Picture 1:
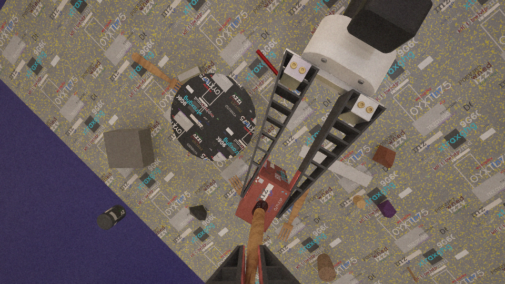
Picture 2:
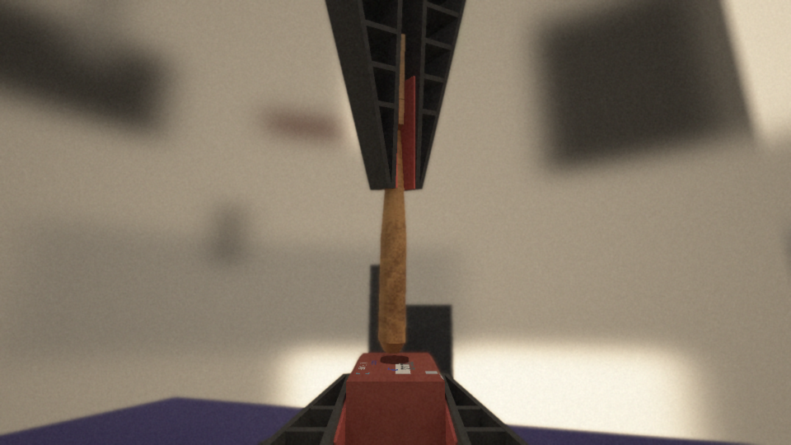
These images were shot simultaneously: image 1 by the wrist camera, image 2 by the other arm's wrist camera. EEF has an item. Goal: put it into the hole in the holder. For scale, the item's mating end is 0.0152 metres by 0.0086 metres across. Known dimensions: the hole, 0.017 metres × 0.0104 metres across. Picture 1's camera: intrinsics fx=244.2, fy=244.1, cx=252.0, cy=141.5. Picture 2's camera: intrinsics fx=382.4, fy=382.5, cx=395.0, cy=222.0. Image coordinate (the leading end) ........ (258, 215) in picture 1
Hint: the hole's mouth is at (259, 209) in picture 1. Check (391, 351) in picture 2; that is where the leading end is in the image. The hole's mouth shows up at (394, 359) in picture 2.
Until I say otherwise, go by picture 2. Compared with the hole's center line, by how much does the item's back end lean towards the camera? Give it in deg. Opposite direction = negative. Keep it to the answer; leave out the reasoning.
1

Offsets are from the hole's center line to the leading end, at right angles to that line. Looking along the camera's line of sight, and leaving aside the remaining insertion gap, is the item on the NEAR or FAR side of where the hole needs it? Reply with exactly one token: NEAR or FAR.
FAR

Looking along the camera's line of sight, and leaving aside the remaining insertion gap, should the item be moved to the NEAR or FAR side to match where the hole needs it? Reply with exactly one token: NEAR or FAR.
NEAR

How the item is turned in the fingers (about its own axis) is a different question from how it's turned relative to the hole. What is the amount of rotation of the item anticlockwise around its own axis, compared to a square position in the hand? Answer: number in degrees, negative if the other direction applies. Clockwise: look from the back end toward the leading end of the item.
-16

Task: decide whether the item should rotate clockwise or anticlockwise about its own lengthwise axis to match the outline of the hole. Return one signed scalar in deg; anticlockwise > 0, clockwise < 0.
-15
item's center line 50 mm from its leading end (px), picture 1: (254, 246)
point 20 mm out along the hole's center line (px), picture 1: (258, 220)
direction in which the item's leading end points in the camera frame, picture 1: [0.08, -0.10, 0.99]
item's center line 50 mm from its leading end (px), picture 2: (393, 220)
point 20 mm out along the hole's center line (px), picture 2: (394, 303)
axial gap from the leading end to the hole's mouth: 2.3 mm
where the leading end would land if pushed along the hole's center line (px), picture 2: (391, 357)
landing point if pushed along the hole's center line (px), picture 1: (258, 213)
